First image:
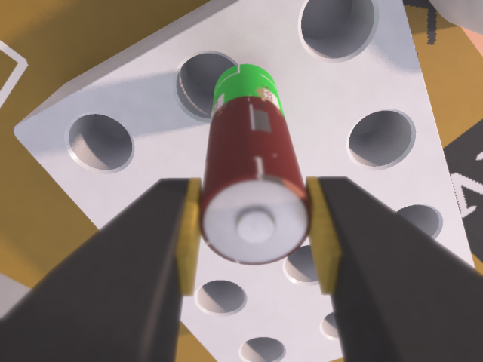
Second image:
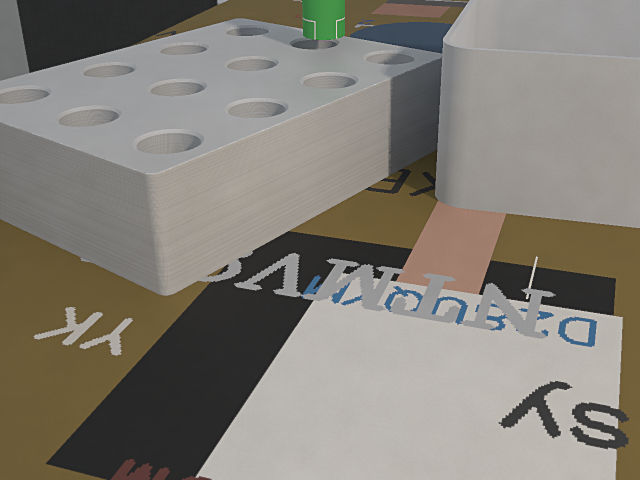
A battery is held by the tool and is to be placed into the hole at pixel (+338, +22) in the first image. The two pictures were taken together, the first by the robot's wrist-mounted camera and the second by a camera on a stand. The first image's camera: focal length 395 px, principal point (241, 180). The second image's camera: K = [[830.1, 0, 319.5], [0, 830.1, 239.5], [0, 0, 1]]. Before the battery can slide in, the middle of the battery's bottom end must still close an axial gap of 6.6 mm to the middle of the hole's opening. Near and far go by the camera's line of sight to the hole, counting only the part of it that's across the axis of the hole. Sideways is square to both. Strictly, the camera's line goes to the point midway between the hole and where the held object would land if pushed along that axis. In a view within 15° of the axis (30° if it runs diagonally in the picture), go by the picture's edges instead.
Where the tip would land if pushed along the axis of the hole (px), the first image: (245, 88)
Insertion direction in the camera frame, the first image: [-0.01, -0.53, 0.85]
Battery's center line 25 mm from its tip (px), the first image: (247, 125)
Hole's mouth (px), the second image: (390, 57)
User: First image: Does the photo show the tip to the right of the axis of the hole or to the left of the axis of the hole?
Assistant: Left
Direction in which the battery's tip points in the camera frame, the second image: [0.01, 0.88, 0.47]
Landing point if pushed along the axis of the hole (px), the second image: (324, 48)
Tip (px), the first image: (245, 95)
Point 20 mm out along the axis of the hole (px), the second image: (391, 15)
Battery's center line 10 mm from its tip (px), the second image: (323, 15)
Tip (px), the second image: (323, 35)
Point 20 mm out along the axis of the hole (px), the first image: (354, 35)
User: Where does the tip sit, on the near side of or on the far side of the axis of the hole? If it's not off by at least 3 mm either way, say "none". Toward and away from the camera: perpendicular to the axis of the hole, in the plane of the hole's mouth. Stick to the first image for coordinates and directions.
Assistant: Far side
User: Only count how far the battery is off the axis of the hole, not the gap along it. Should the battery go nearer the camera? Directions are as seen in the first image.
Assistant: Yes
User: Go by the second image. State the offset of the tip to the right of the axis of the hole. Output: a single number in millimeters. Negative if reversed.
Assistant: -32.6
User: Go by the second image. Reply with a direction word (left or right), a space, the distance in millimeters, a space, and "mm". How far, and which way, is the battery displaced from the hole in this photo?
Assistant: left 32.6 mm
